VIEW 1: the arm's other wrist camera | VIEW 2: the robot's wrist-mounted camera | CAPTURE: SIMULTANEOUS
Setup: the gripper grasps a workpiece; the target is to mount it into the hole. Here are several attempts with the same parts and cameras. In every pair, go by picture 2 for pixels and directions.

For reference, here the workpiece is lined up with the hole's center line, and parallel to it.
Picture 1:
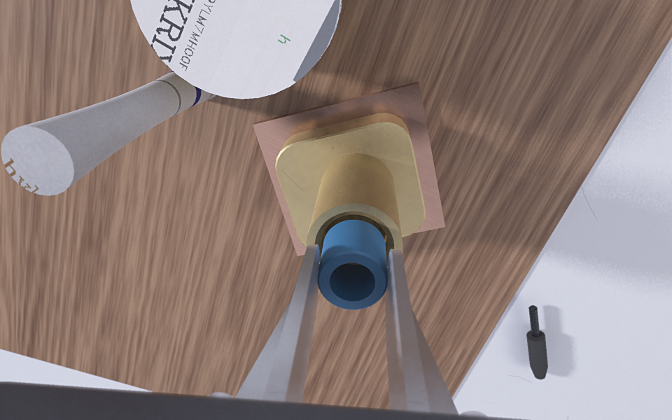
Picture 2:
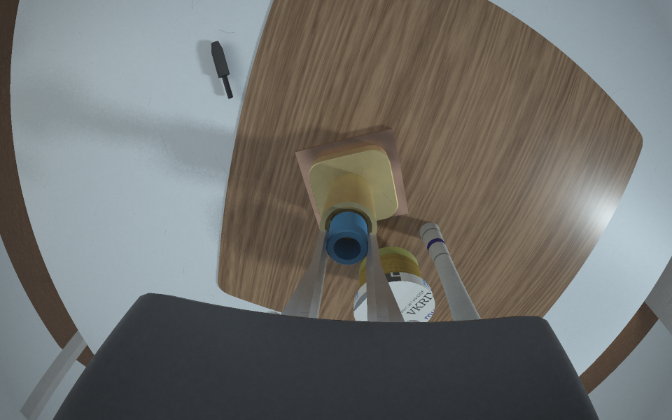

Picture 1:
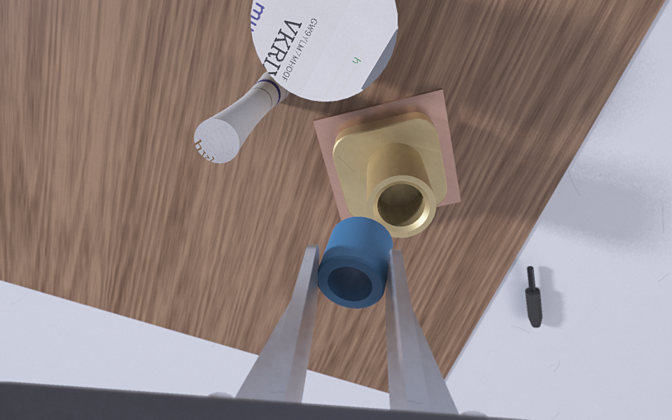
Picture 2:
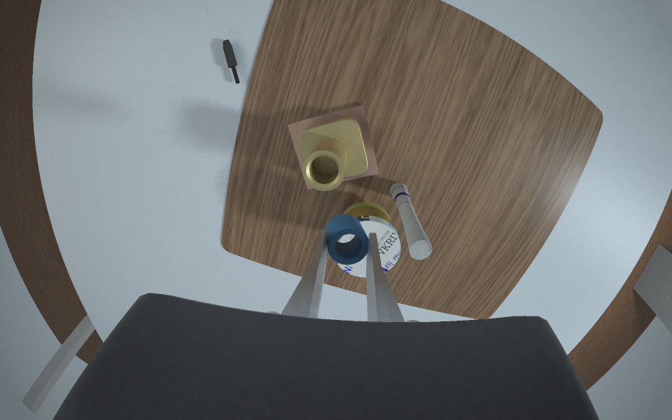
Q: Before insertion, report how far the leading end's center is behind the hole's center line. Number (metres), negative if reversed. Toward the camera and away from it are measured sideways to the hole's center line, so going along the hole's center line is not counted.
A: 0.0109
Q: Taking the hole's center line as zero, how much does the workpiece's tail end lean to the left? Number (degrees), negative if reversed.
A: -7
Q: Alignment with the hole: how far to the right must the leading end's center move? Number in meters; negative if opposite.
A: -0.0194
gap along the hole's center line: 0.0585 m

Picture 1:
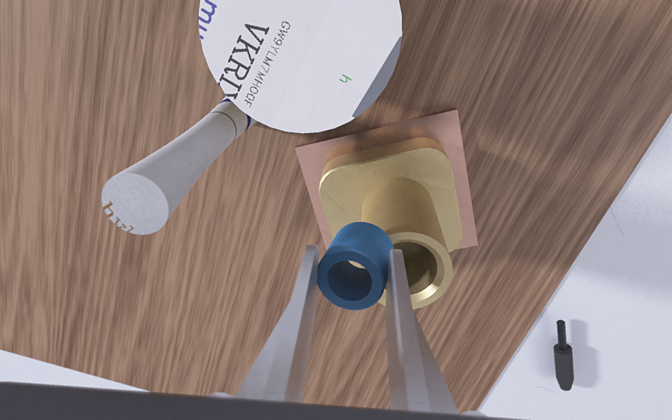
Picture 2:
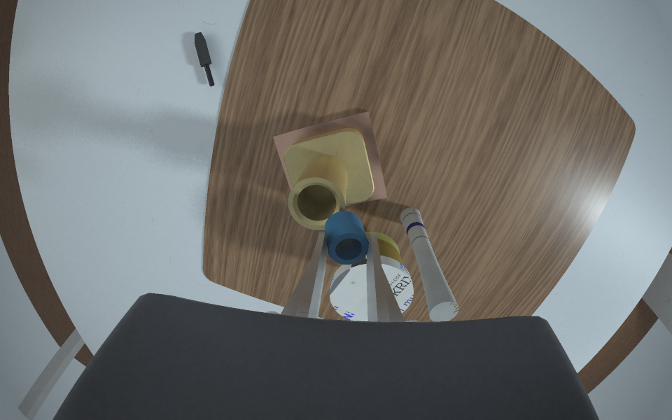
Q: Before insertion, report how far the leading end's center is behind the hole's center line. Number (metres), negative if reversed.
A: 0.0075
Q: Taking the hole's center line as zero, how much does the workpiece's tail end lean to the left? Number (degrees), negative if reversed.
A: -11
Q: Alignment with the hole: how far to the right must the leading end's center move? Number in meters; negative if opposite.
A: -0.0160
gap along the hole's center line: 0.0043 m

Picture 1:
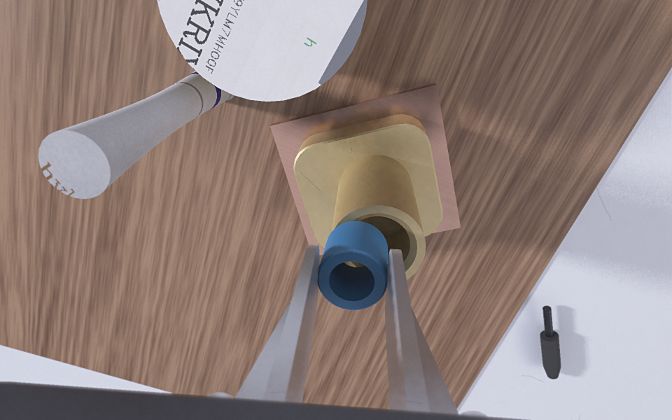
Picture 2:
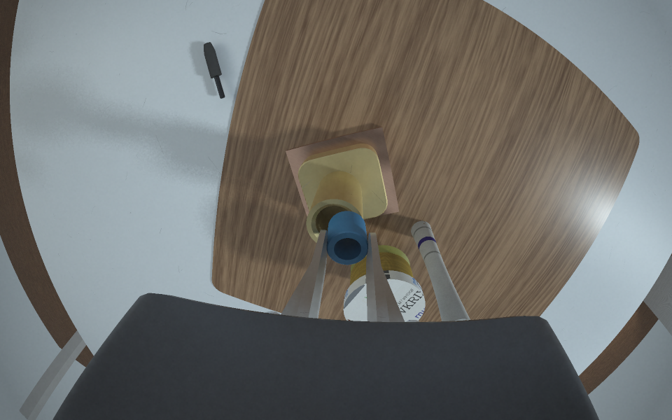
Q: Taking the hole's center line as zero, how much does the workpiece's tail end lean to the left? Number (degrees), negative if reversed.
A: -3
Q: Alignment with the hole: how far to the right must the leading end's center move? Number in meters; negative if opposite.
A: -0.0065
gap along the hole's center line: 0.0013 m

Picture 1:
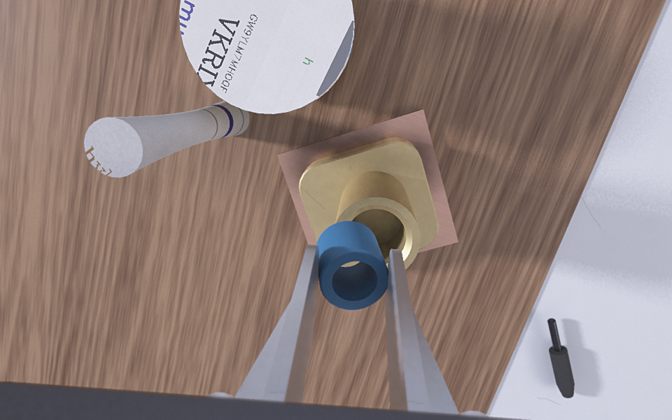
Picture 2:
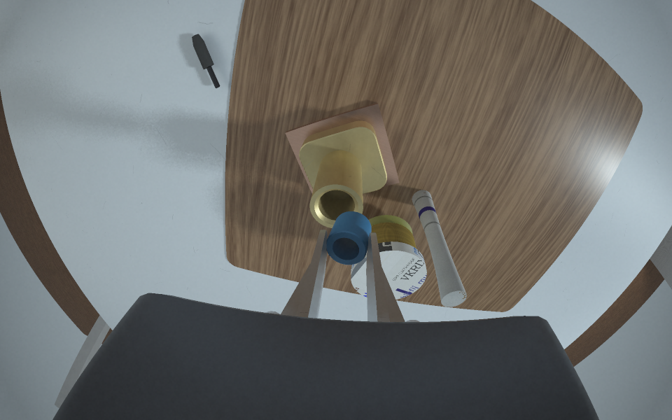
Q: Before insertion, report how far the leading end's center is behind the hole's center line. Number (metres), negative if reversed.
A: 0.0014
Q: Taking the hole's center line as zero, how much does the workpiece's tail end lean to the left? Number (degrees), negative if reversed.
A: 10
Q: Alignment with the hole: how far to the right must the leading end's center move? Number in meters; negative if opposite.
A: -0.0095
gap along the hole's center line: 0.0153 m

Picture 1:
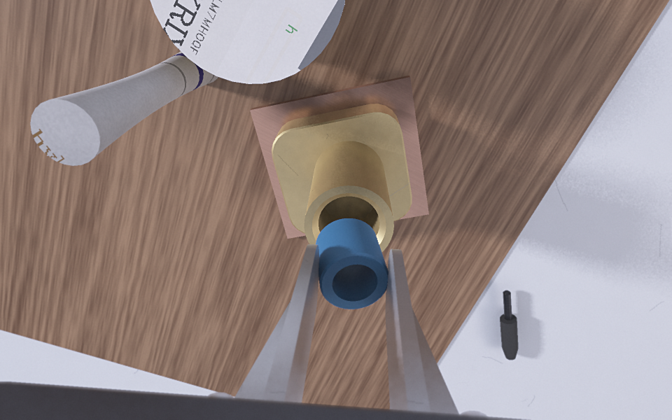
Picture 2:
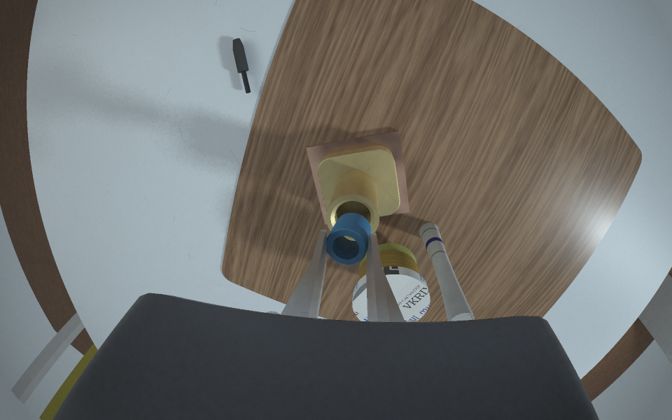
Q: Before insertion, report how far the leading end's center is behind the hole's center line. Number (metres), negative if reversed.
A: 0.0000
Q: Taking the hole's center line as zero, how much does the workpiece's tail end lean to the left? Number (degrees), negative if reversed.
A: 7
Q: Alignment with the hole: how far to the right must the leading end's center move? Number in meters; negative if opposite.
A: -0.0007
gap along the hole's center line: 0.0123 m
